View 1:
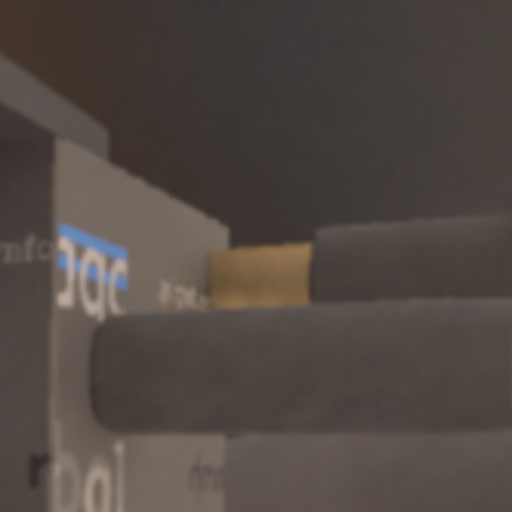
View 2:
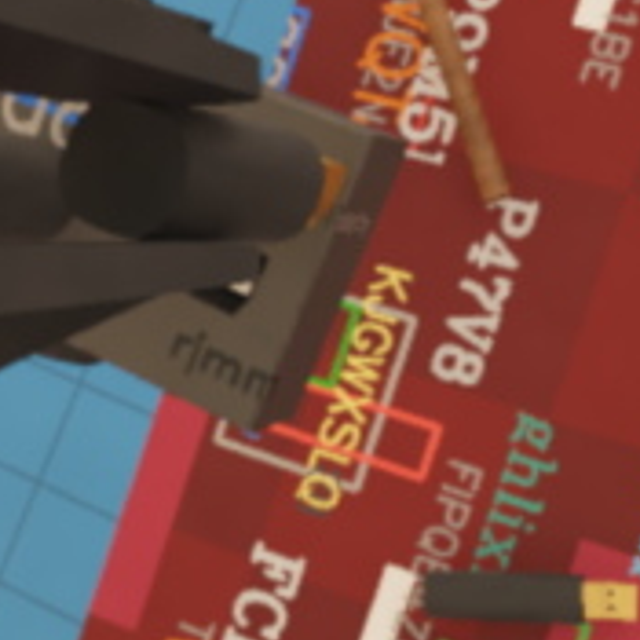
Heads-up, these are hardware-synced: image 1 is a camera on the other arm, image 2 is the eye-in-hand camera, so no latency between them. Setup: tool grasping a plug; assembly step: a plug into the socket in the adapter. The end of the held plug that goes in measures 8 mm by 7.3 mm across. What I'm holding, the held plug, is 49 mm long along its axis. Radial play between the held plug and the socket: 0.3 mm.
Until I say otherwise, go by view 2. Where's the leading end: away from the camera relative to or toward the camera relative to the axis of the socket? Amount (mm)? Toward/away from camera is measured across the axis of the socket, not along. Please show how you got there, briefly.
View 2: leading end at [302, 185], socket at [223, 273]
View 1: leading end at [218, 287], socket at [199, 392]
Let g be the gap along the axis, d the offset away from view 2's camera, and s the offset downward in view 2
s ≈ -9.9 mm
In view 2 it looks -9.1 mm out along the axis: 0.34 g + 0.94 d + 0.07 s = -9.1
In view 1 it looks 2.3 mm out along the axis: 0.94 g - 0.31 d + 0.1 s = 2.3
Solving: g = 0.5 mm, d = -9.1 mm
Final answer: toward, 9.1 mm
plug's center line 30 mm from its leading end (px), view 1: [492, 272]
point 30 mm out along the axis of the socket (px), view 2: [114, 279]
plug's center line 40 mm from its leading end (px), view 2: [163, 172]
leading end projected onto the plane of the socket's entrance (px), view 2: [303, 185]
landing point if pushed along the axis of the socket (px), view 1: [214, 287]
